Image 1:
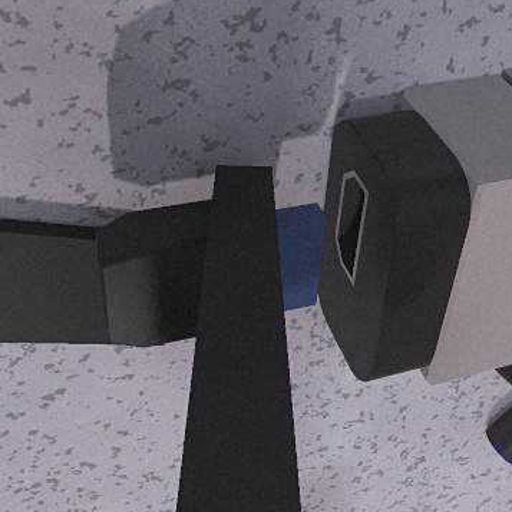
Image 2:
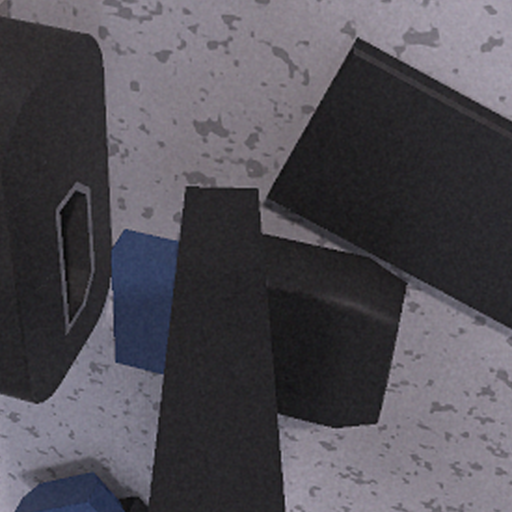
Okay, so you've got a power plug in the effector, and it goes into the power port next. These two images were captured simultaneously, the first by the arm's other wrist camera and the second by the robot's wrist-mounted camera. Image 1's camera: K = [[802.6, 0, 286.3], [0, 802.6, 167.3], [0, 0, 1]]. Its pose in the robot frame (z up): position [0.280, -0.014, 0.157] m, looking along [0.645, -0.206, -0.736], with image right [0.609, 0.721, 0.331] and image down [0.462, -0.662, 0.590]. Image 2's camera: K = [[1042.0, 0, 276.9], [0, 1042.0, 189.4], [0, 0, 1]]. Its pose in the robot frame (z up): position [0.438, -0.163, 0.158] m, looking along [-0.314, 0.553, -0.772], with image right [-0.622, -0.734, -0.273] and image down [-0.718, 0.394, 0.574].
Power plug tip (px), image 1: [314, 249]
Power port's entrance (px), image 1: [349, 223]
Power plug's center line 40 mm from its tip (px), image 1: [109, 286]
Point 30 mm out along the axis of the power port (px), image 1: [208, 250]
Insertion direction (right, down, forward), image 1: [0.94, -0.16, 0.30]
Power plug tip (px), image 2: [123, 290]
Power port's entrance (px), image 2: [76, 252]
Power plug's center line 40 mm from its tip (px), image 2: [384, 352]
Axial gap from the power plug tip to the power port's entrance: 0.99 cm
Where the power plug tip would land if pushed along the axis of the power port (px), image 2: [62, 274]
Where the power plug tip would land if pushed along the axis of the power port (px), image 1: [360, 240]

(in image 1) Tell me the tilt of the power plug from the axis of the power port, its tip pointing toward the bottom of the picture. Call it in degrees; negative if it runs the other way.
1

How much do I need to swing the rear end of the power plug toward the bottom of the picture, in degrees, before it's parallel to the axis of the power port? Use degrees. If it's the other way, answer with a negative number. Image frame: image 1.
1

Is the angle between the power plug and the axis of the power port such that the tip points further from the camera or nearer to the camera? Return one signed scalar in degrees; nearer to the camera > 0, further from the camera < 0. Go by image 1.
0

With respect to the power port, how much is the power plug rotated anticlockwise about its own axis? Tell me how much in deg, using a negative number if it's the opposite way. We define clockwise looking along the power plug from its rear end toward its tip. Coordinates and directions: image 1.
0

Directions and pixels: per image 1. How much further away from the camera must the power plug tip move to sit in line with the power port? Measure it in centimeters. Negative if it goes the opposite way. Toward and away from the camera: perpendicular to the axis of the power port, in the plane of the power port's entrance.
0.39

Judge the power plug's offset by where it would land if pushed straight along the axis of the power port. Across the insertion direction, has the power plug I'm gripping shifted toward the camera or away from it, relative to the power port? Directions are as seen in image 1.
It has shifted toward the camera.
